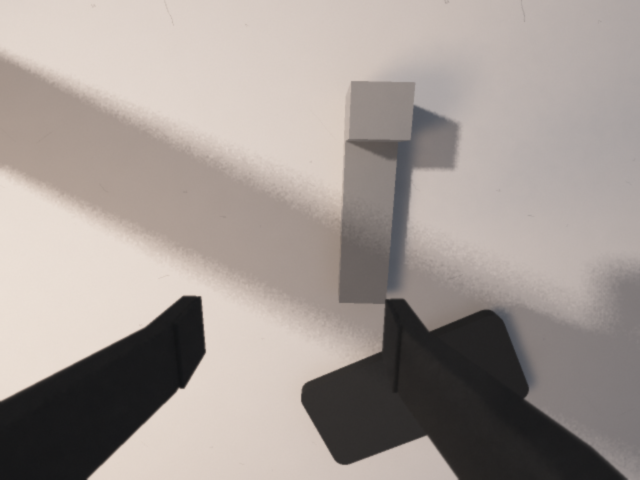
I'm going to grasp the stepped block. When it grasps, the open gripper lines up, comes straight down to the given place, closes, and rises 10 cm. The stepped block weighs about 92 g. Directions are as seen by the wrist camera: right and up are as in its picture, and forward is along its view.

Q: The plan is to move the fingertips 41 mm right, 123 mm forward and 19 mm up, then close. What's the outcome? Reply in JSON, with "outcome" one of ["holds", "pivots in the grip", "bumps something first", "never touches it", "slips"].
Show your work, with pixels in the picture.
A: Open fingertips: (319, 254) and (408, 255)
Their height above the table: 3 mm
Way in: clear.
The fingers overlap it by 13 mm from their tips.
Width at the pads: 32 mm
Once gripped, the pads press on it head-on.
Weight: about 92 g
Center of mass: (369, 181), 53 mm horizontally from the middle of where it's gripped
The pads can hold that.
Answer: {"outcome": "holds"}

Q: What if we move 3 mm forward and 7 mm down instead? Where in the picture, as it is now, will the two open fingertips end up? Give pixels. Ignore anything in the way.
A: (206, 341) and (381, 343)

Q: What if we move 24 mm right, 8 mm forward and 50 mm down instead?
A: (273, 451) and (442, 455)
